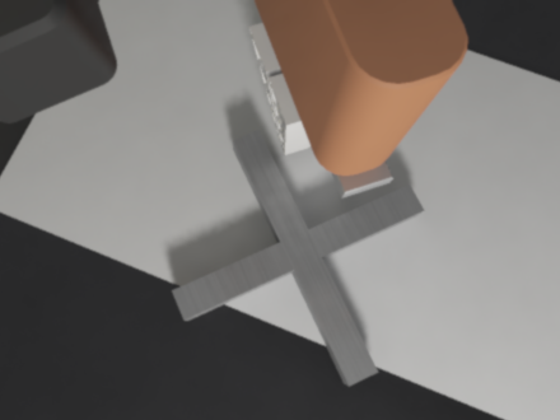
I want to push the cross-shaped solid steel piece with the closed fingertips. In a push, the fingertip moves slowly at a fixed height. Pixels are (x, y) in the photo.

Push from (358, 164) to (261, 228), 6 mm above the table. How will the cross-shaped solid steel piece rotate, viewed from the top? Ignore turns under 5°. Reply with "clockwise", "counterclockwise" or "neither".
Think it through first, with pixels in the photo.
In the photo, it goes mostly left.
The center of mass is at (299, 251).
The push's line passes above the center of mass.
Pushing left, above the center of mass, turns it counterclockwise.
Answer: counterclockwise
